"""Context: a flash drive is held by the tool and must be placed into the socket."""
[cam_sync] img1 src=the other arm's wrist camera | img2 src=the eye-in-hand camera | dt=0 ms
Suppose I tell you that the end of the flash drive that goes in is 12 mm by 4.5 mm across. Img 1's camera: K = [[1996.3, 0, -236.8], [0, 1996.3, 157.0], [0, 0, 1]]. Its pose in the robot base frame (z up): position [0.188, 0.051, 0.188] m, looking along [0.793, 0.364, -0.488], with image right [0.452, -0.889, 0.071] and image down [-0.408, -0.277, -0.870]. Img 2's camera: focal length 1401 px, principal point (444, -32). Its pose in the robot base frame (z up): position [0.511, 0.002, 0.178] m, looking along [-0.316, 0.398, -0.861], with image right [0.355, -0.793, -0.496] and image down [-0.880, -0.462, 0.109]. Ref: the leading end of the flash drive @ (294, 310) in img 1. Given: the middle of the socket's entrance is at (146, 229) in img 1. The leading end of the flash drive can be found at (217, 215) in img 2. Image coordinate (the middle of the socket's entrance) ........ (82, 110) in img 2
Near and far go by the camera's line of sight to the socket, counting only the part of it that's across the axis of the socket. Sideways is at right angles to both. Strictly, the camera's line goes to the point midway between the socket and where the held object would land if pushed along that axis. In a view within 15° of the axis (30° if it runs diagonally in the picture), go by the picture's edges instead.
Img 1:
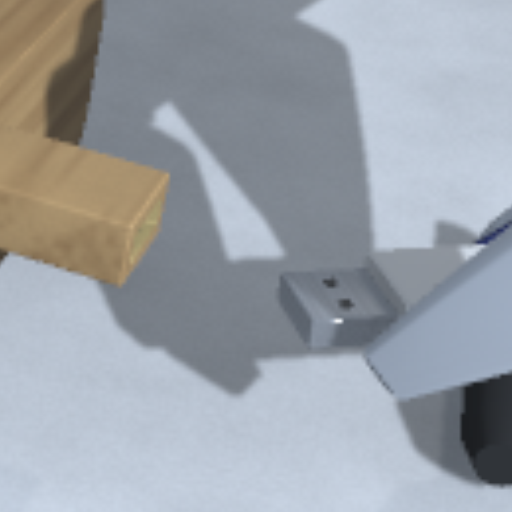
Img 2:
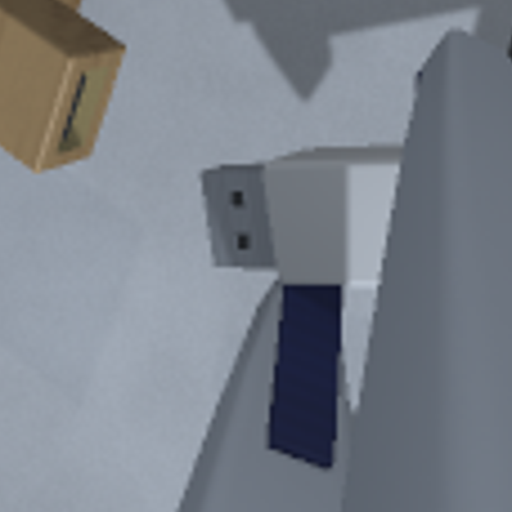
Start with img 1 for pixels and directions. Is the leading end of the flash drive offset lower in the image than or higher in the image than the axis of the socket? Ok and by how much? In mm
Lower, 4.5 mm

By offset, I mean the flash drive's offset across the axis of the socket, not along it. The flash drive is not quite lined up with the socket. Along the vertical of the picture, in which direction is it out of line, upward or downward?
Downward

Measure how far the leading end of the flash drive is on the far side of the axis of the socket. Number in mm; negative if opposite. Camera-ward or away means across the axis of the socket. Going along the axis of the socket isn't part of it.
-1.1

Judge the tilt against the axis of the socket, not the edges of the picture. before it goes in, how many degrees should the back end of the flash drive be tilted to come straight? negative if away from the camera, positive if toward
+29°

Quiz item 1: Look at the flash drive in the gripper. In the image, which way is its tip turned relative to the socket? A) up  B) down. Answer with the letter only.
B

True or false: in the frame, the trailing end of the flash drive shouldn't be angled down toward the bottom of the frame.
False

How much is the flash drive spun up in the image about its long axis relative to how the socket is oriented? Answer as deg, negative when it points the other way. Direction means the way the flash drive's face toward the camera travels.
0
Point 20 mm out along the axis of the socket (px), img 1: (290, 273)
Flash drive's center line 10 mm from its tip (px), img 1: (366, 306)
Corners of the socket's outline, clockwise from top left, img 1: (162, 195), (156, 225), (129, 265), (135, 234)
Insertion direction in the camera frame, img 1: [-0.89, -0.28, 0.36]
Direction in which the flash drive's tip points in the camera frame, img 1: [-0.99, 0.04, -0.12]
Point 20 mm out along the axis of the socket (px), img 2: (196, 192)
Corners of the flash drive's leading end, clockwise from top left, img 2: (198, 172), (223, 164), (236, 258), (212, 268)
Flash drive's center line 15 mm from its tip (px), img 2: (312, 214)
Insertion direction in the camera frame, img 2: [-0.79, -0.46, 0.40]
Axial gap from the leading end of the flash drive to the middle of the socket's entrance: 21.9 mm
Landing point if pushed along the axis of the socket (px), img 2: (94, 126)
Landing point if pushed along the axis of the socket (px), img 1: (135, 260)
